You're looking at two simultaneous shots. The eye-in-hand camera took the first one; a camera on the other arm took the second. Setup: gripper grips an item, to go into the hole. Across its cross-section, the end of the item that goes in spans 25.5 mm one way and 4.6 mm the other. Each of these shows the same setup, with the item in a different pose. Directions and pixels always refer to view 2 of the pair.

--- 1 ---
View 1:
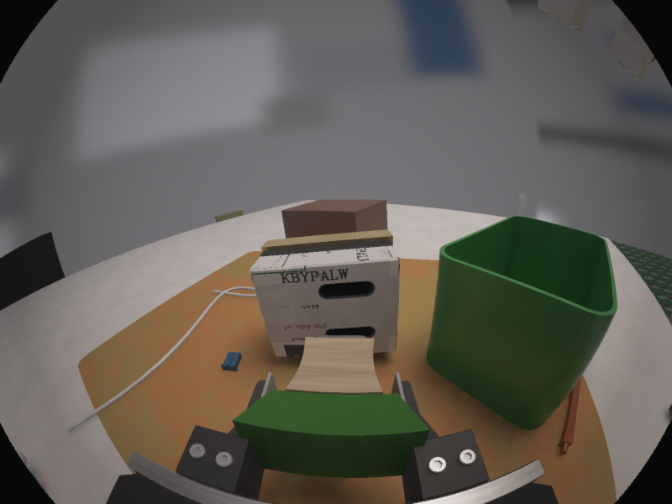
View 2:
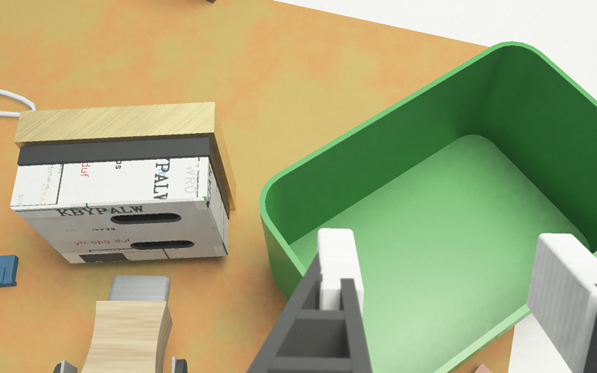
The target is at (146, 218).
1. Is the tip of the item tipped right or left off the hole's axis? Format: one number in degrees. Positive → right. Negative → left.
5
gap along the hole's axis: 21.5 mm

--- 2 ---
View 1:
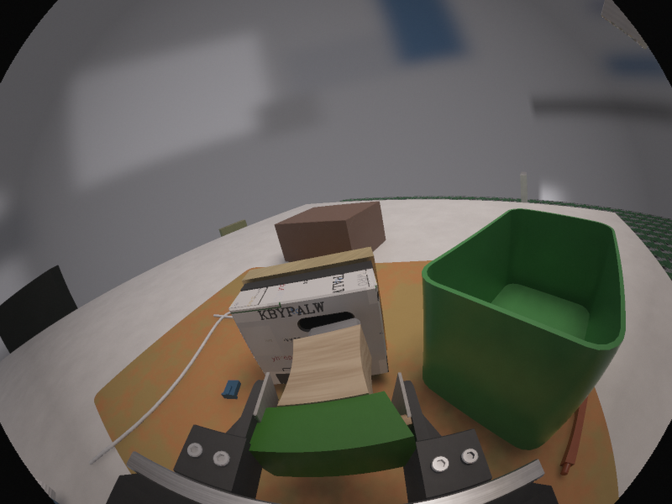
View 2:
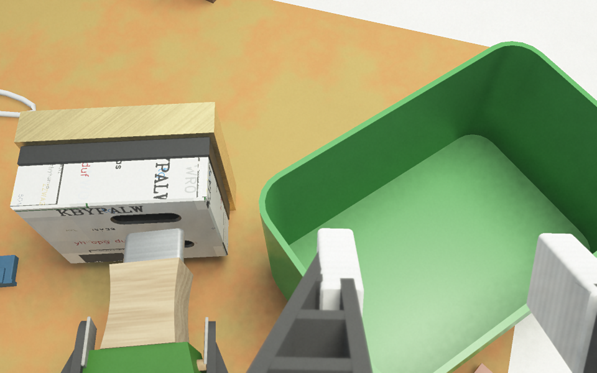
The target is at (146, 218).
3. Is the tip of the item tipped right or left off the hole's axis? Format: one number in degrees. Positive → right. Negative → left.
0
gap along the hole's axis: 8.1 mm

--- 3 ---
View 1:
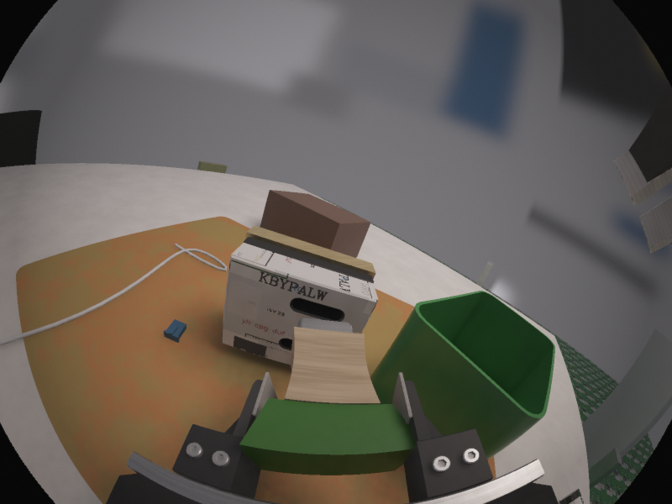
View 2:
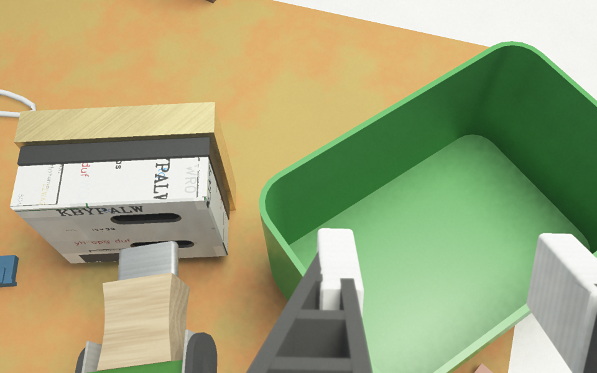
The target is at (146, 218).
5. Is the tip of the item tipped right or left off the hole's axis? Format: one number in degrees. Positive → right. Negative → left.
-3
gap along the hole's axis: 15.0 mm
